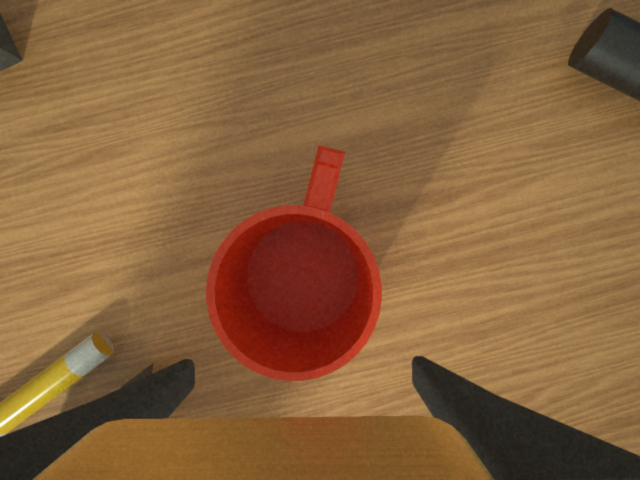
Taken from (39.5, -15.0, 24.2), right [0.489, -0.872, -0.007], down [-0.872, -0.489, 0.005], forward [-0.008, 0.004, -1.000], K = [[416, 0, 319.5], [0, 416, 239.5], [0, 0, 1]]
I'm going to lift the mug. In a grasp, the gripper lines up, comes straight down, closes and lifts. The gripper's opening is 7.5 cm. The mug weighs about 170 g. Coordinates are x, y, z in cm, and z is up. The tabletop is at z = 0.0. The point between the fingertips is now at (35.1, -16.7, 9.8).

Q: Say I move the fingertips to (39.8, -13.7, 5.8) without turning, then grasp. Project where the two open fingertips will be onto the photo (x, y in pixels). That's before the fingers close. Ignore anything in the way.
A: (214, 219) and (383, 216)

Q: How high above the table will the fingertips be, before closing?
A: 5.8 cm

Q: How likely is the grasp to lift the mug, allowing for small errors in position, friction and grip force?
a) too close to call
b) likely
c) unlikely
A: b
